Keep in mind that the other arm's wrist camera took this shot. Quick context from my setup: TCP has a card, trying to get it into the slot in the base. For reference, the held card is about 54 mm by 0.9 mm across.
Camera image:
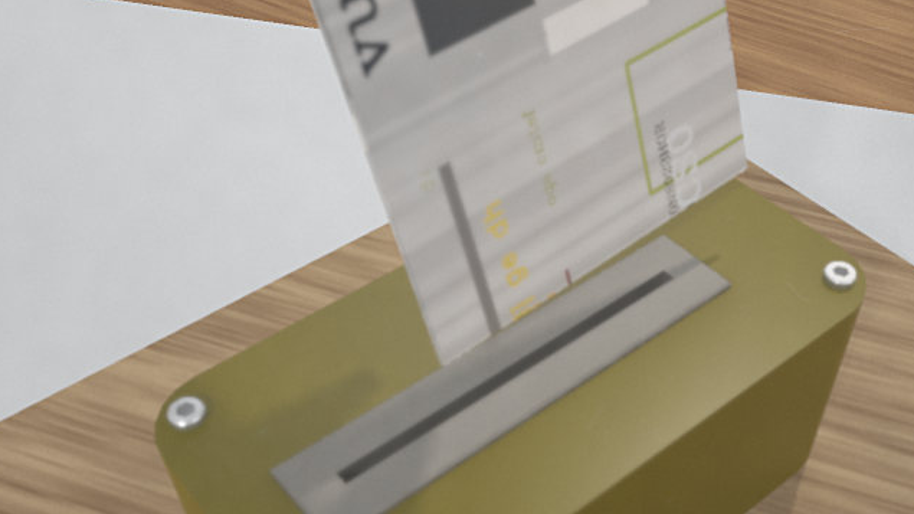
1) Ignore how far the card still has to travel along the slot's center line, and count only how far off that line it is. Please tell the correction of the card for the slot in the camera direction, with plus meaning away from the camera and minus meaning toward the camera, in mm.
-12.0 mm
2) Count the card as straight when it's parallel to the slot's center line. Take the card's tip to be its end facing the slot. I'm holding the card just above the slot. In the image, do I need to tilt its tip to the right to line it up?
No
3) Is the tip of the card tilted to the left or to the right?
The tip is tilted to the right.
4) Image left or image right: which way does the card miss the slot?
Image right
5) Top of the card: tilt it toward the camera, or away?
Toward
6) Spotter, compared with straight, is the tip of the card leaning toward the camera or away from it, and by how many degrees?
Toward the camera, 12°
